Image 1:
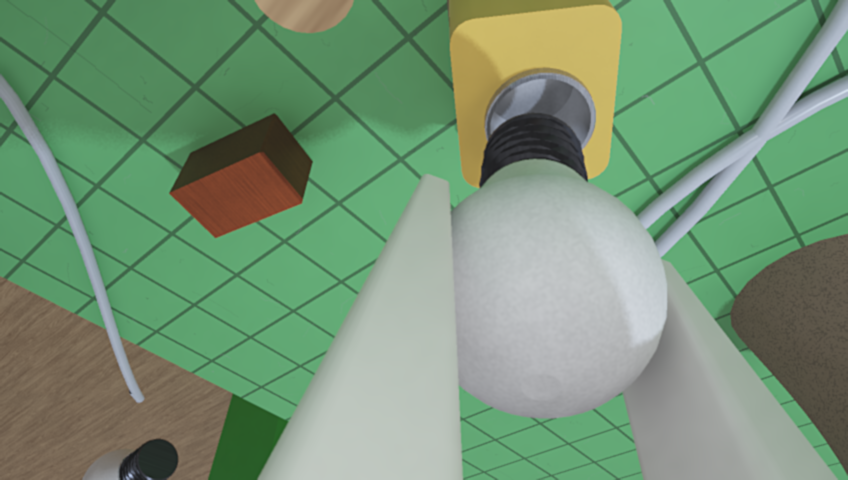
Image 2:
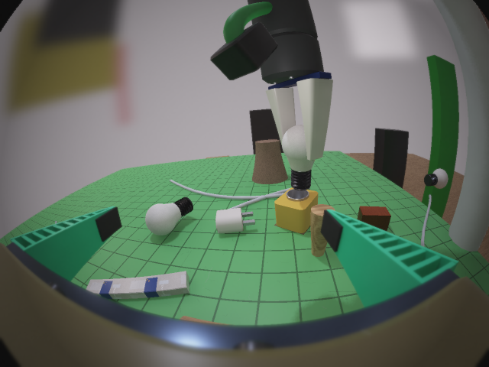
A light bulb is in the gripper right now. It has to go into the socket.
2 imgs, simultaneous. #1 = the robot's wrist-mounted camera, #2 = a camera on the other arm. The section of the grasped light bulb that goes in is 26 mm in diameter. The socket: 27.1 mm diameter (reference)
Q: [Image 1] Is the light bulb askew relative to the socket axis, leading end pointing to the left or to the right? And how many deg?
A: right, 5 degrees
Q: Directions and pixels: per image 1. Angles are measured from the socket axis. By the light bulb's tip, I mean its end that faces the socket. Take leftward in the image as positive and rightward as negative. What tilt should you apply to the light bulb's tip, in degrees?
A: 5°
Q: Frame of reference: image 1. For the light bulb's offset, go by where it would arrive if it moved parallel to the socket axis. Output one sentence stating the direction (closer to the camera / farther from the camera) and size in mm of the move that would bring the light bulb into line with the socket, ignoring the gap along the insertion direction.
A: Move it 2.1 mm closer to the camera.
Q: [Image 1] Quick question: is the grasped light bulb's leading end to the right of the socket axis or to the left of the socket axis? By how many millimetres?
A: left, 4.0 mm
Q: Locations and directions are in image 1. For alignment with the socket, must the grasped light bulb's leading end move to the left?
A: no
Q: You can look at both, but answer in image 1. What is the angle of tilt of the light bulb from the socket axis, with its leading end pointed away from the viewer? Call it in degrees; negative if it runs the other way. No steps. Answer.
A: 5
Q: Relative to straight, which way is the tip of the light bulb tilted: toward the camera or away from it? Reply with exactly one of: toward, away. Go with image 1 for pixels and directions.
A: away
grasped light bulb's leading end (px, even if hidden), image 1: (531, 156)
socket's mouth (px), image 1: (540, 125)
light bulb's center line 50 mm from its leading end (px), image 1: (537, 278)
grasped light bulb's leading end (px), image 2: (300, 185)
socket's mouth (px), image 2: (297, 193)
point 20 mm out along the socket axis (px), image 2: (297, 179)
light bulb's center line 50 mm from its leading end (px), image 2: (301, 147)
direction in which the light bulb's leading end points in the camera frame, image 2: [0.12, 0.86, 0.49]
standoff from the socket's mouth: 10.3 mm
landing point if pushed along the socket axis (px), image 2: (301, 192)
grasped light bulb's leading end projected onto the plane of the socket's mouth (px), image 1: (527, 136)
